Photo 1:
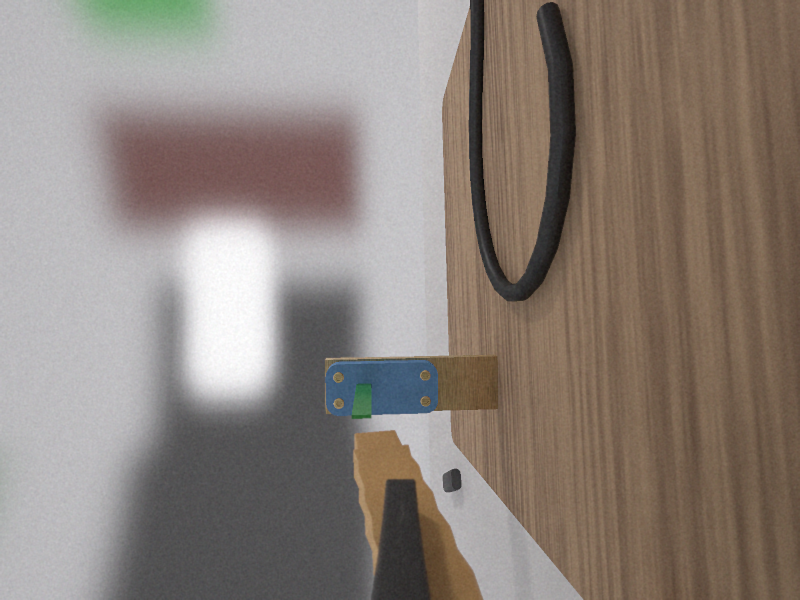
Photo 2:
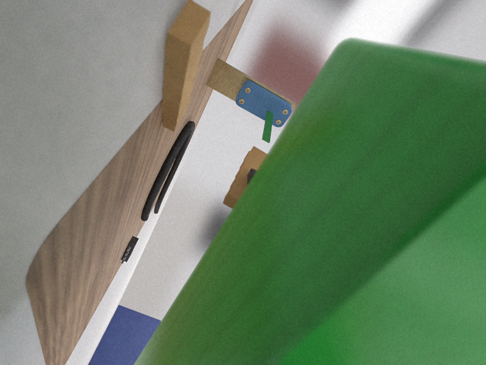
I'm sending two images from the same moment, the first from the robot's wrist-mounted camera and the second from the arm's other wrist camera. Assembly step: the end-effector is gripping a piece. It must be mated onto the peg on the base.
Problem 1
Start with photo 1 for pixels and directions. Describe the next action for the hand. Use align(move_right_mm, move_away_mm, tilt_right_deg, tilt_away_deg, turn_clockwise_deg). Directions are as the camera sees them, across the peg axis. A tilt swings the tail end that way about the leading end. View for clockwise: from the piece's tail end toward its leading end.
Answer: align(-4.1, -0.7, -8, -5, 1)
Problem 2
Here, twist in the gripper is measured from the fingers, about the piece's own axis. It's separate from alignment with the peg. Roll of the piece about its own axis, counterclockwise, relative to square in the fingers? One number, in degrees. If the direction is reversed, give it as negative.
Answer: 0
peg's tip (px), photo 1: (361, 416)
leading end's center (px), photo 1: (375, 442)
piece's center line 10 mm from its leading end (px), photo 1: (380, 458)
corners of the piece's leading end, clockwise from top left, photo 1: (354, 432), (395, 429), (395, 450), (354, 454)
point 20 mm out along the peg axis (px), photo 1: (359, 436)
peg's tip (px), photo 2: (265, 140)
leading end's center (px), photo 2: (258, 153)
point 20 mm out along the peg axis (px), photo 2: (263, 155)
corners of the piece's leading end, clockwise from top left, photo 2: (253, 145), (268, 154), (263, 161), (249, 152)
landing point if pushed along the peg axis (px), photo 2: (261, 137)
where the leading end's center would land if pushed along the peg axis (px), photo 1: (374, 419)
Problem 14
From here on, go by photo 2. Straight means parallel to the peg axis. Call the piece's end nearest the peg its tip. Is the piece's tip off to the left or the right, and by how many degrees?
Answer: The right, 5°
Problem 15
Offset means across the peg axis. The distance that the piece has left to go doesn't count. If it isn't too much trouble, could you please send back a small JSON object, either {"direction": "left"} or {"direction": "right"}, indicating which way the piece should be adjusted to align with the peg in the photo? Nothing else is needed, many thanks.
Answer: {"direction": "right"}
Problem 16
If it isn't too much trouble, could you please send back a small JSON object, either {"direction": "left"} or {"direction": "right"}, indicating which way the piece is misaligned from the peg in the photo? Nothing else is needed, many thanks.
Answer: {"direction": "left"}
